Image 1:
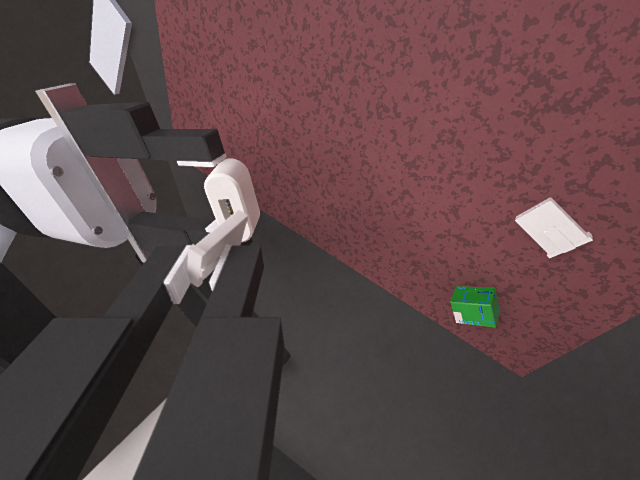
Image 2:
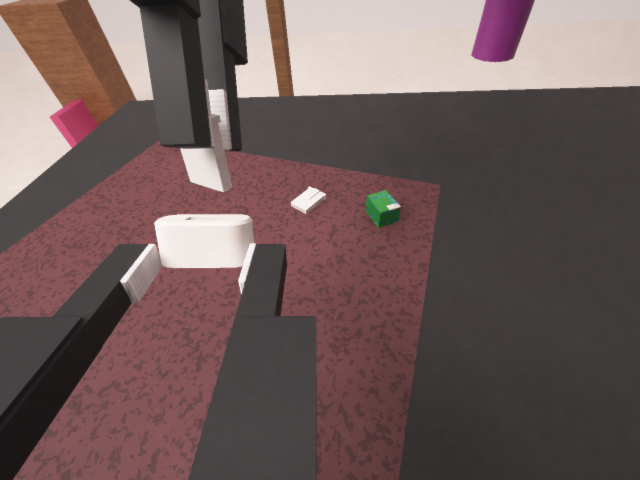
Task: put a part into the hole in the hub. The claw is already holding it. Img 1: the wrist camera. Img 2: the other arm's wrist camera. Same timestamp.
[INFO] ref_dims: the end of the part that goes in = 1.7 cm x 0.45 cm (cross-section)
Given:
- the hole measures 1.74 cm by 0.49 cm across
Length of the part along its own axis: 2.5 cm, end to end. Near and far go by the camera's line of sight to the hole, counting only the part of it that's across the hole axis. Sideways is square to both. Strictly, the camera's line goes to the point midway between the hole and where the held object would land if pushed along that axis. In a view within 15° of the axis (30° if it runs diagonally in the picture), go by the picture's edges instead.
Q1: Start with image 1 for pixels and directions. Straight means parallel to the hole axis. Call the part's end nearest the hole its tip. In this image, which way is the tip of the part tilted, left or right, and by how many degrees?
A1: Right, 17 degrees
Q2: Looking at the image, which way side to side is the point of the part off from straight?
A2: Right
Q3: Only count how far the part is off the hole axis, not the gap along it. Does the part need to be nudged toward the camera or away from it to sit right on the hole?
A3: Away from it
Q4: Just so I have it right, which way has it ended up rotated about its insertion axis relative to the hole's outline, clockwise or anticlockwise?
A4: Clockwise
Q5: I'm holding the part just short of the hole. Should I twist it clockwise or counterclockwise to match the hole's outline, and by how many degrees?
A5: Counterclockwise, 30 degrees.
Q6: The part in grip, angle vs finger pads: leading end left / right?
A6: right
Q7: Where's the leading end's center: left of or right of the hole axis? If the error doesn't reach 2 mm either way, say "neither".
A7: right
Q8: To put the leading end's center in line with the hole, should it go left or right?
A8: left
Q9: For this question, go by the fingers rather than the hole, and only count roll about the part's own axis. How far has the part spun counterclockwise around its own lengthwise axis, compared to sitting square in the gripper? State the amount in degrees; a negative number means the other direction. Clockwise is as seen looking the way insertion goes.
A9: -23
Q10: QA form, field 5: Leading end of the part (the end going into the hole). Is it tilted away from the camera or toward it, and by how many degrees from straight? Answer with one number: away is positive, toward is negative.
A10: -13°
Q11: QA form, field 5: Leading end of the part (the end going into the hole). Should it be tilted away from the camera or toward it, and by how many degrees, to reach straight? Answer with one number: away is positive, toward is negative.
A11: 13°
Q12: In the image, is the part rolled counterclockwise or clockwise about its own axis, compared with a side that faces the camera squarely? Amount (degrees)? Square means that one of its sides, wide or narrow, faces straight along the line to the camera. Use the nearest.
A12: counterclockwise, 22°
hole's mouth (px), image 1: (229, 217)
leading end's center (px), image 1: (240, 227)
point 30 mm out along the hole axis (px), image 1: (203, 264)
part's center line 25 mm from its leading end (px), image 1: (194, 268)
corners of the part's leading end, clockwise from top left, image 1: (238, 208), (248, 215), (241, 243), (232, 237)
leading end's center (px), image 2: (211, 185)
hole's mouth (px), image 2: (211, 218)
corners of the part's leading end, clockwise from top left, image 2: (190, 182), (199, 177), (232, 187), (224, 193)
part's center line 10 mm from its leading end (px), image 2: (204, 159)
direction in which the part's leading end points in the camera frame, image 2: [0.01, 0.78, 0.62]
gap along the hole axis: 11 mm
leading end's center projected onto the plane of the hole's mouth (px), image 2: (214, 213)
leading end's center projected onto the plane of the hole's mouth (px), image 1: (247, 212)
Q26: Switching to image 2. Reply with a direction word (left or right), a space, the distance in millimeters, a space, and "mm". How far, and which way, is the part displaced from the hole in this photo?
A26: right 1 mm
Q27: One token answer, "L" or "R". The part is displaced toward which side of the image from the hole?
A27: R
